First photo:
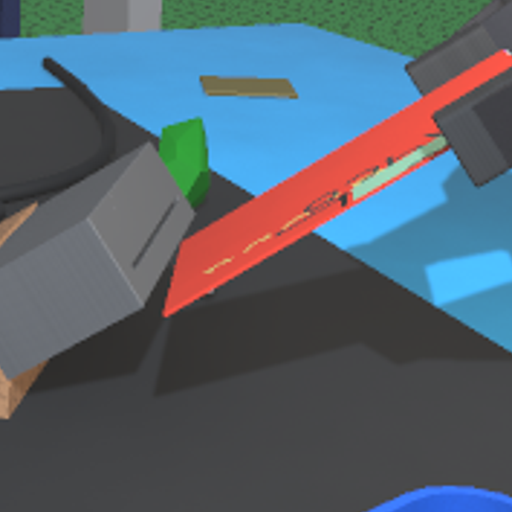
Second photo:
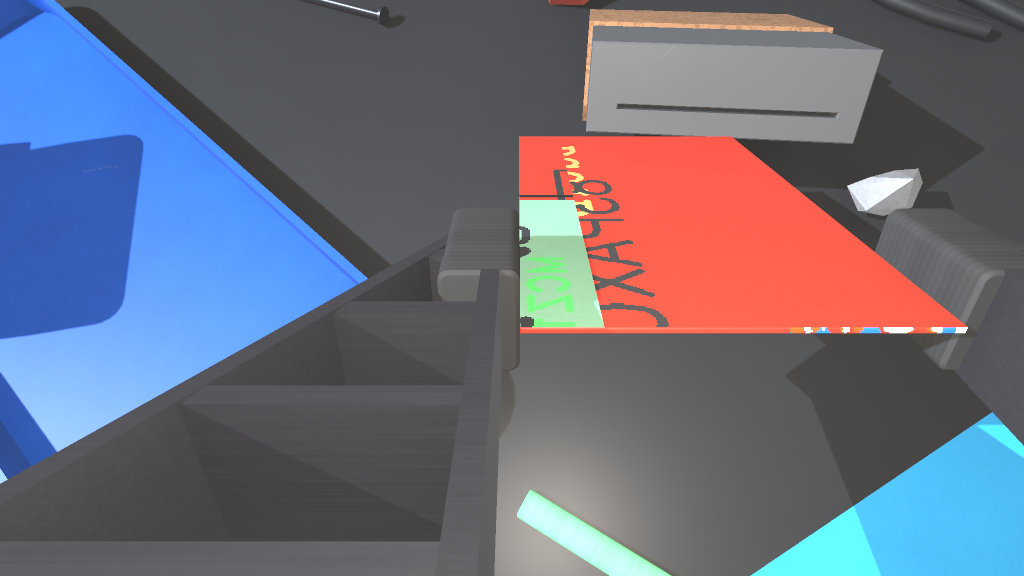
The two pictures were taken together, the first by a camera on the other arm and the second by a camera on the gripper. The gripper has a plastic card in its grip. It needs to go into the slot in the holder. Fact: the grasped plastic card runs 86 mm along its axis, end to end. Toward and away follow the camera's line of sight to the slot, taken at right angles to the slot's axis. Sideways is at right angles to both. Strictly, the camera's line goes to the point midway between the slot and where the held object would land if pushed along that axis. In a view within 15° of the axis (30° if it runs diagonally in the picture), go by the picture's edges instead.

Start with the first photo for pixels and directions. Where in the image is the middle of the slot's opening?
(157, 230)

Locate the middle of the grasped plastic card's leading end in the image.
(173, 276)

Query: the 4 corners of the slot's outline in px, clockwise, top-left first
(176, 197), (178, 201), (136, 268), (133, 263)

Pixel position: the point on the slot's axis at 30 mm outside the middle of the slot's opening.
(266, 169)

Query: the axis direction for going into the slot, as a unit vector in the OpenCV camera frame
[-0.81, 0.50, 0.32]

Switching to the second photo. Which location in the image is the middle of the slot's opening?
(725, 111)

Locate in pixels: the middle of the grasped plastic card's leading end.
(624, 137)

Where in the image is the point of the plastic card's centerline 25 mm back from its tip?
(644, 169)

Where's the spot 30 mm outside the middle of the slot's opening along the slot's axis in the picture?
(755, 145)

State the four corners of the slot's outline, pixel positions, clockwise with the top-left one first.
(621, 104), (833, 113), (832, 118), (621, 109)

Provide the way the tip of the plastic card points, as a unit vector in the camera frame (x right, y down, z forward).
[0.00, -0.50, 0.87]

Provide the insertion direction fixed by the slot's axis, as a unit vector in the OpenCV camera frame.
[0.12, -0.50, 0.86]

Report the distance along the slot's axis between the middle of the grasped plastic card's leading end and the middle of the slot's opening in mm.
5.7 mm

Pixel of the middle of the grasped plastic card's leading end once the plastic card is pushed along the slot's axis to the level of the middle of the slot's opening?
(623, 131)

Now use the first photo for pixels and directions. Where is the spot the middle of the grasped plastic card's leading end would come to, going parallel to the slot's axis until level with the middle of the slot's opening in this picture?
(151, 288)

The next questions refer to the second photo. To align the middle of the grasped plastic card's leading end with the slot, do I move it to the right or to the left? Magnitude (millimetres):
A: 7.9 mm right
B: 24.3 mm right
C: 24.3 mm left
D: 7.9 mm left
B

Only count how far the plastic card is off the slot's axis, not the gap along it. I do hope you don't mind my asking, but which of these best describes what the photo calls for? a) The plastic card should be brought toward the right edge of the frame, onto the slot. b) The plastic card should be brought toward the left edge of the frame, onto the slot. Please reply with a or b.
a

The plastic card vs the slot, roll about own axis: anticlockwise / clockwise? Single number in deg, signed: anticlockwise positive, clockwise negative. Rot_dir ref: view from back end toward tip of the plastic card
+1

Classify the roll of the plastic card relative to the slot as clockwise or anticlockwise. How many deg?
1 degree anticlockwise

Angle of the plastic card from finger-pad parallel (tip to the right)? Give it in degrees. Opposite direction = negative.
0

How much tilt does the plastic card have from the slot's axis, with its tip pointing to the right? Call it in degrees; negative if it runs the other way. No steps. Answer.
-6

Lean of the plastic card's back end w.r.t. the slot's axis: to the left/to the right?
right

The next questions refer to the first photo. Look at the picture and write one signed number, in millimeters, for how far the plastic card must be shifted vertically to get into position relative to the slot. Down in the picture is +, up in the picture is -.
-10.9 mm

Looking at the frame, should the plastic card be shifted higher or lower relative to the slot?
Higher

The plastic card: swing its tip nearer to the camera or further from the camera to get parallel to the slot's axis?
further

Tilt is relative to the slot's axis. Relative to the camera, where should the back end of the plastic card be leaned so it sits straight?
Toward the camera

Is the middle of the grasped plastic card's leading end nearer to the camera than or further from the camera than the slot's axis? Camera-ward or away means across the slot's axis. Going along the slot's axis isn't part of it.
nearer

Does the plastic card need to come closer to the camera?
No.
